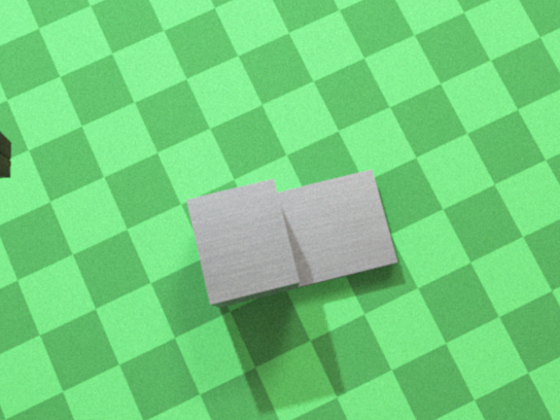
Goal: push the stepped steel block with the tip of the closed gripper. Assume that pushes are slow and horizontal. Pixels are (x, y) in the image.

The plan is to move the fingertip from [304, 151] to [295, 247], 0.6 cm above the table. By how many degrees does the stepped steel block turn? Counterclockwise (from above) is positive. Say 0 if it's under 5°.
-35
